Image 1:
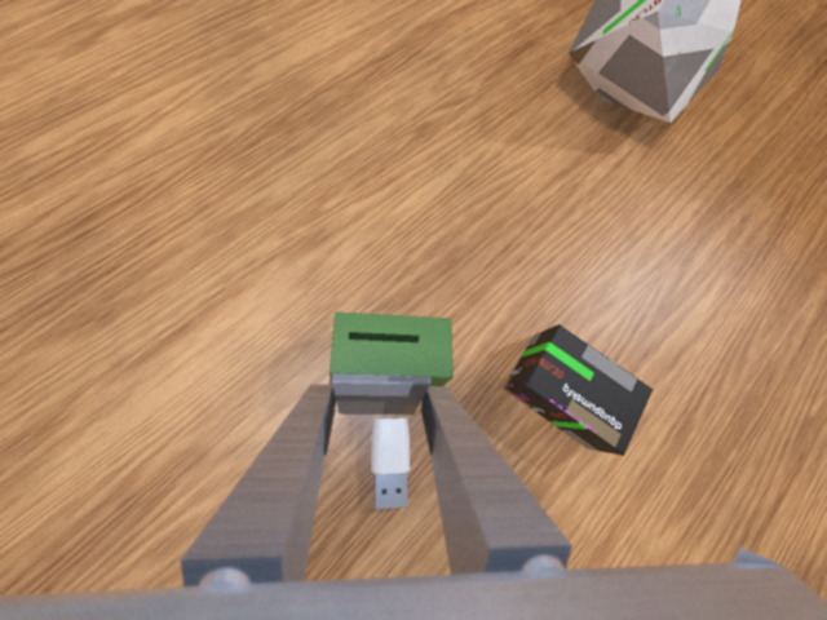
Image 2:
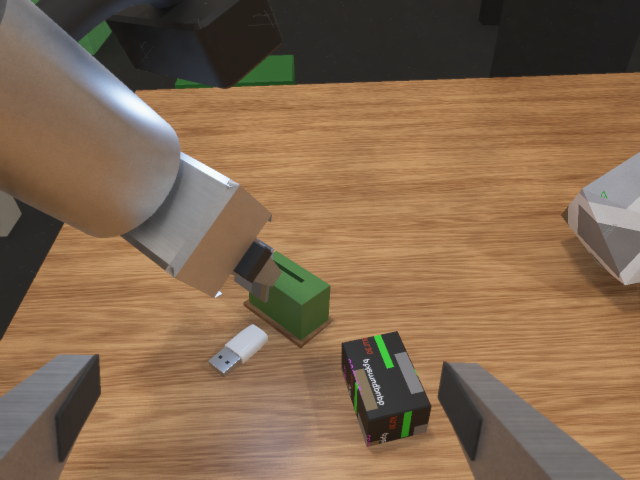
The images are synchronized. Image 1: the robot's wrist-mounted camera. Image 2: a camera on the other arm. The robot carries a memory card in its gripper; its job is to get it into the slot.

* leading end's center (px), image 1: [376, 411]
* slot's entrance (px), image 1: [384, 337]
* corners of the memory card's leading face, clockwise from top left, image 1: [339, 407], [413, 408], [413, 415], [339, 414]
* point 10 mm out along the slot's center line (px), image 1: [385, 328]
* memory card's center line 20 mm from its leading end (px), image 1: [379, 393]
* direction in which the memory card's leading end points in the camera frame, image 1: [-0.13, 0.50, 0.86]
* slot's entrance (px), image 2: [287, 271]
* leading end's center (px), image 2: [250, 291]
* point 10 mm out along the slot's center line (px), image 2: [287, 256]
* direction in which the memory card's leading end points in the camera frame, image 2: [-0.15, 0.85, 0.50]
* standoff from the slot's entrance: 0 mm
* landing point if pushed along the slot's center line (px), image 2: [250, 291]
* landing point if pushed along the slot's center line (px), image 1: [376, 411]

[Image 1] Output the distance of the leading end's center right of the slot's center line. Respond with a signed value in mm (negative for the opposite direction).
-2

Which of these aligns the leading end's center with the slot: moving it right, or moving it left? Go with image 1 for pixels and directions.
right

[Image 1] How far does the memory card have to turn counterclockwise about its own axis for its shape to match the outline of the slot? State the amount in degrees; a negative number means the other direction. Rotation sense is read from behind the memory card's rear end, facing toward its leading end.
-1

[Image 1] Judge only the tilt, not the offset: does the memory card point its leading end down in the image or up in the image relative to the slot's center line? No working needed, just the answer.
down

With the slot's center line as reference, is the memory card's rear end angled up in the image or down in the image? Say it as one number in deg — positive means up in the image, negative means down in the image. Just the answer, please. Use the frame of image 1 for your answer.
9

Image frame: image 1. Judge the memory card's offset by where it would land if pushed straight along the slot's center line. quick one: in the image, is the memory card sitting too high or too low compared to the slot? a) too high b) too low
b

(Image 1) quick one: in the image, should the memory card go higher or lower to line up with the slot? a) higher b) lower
a

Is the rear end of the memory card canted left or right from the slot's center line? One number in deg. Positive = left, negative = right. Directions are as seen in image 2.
-7

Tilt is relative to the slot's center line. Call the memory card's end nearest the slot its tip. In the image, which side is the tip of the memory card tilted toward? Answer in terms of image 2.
Left
